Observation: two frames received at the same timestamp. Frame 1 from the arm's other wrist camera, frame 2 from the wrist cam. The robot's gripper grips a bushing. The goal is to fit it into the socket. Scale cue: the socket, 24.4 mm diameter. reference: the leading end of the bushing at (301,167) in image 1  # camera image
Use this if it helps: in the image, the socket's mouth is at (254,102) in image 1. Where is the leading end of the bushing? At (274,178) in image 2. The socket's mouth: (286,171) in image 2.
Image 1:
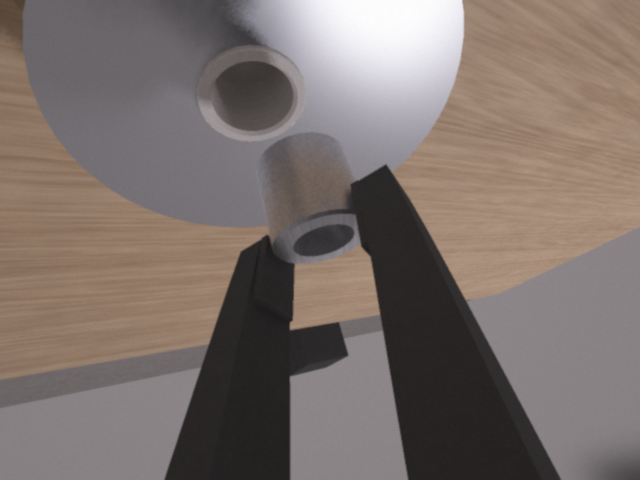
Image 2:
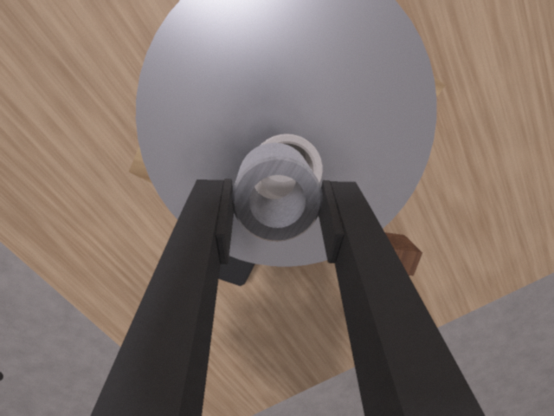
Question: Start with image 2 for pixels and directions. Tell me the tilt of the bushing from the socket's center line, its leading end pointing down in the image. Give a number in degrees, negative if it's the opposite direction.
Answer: 0
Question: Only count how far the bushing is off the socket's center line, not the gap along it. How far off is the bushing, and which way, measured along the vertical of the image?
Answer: 5 mm toward the top
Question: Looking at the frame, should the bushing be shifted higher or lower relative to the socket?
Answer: Lower
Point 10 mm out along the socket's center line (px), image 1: (260,125)
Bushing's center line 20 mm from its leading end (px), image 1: (321,231)
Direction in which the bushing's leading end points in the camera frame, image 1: [-0.27, -0.85, 0.45]
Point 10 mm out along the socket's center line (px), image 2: (288,177)
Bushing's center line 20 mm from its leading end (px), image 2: (277,198)
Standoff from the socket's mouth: 28 mm
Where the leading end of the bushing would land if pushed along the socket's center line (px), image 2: (272,161)
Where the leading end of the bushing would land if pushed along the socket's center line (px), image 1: (280,98)
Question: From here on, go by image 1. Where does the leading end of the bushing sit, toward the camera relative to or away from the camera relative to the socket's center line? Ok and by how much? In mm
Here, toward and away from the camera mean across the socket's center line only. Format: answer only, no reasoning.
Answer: Away, 1 mm
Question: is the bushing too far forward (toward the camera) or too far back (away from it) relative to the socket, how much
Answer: too far back, 1 mm
